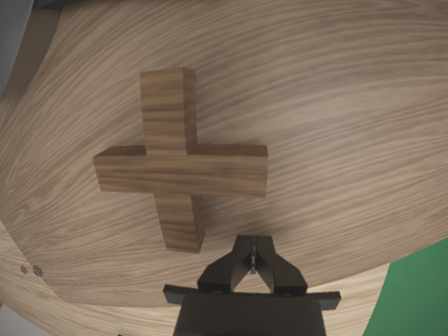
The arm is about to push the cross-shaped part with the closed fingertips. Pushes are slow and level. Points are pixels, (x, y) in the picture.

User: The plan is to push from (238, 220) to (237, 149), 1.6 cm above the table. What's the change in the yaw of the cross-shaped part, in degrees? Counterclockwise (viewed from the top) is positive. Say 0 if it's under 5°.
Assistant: 30
